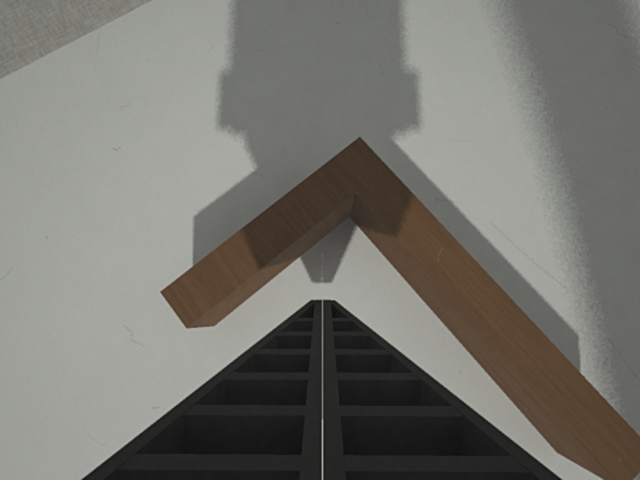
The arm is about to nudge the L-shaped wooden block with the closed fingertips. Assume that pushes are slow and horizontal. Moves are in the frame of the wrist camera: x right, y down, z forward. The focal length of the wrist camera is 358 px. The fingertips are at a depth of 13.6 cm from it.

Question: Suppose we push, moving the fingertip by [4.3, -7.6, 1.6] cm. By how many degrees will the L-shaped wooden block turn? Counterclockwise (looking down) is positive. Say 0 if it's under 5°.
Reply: -26

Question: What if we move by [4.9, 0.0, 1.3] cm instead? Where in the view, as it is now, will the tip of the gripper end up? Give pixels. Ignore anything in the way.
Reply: [441, 314]
